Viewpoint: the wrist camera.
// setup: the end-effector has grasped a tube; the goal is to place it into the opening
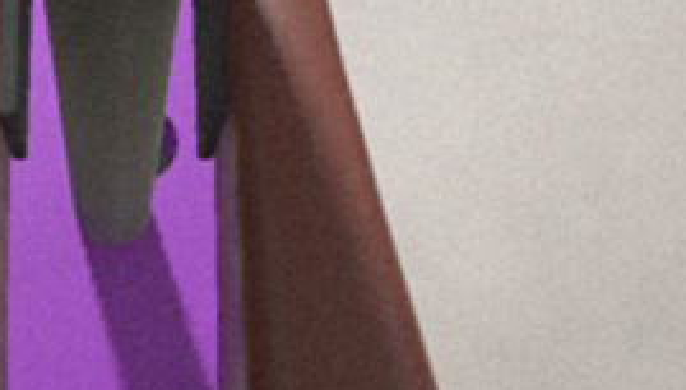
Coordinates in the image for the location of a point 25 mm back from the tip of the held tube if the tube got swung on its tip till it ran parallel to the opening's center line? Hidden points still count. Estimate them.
[112, 161]

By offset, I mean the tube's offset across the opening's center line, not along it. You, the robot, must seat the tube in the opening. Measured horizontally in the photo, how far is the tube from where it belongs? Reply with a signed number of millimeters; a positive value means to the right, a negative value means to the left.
-3 mm

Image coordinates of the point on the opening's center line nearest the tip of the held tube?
[135, 138]

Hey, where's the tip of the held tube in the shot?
[112, 207]

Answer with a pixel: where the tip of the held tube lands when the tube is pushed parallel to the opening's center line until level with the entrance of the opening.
[112, 210]

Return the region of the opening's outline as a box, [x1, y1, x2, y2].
[91, 101, 177, 183]

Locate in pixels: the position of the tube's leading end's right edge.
[150, 207]

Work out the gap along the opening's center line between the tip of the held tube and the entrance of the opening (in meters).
0.002

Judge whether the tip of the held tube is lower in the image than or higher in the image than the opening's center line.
lower

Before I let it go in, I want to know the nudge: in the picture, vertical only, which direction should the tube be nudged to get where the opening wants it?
Up

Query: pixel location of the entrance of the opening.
[134, 142]
